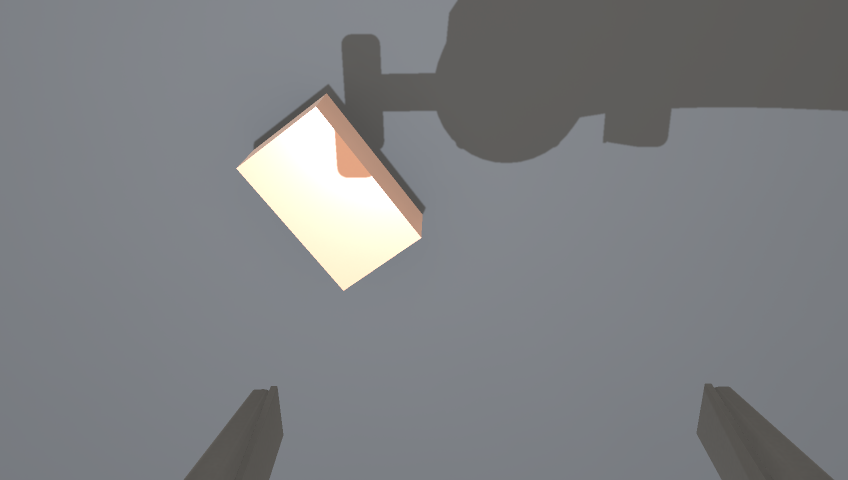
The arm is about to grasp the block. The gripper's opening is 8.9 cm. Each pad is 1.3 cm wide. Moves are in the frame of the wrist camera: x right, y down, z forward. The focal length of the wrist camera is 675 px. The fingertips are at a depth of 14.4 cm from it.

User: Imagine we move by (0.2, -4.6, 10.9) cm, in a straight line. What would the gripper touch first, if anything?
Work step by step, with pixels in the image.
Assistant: Path of the gripper's tip: (488, 409) to (466, 213)
Height above the table: 16.1 cm to 4.3 cm
Nothing is in the way.
Answer: Nothing

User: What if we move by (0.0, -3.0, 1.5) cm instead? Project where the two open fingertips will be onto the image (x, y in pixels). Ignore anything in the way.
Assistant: (294, 269) and (673, 265)

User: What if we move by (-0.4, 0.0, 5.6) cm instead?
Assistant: (305, 362) and (607, 360)
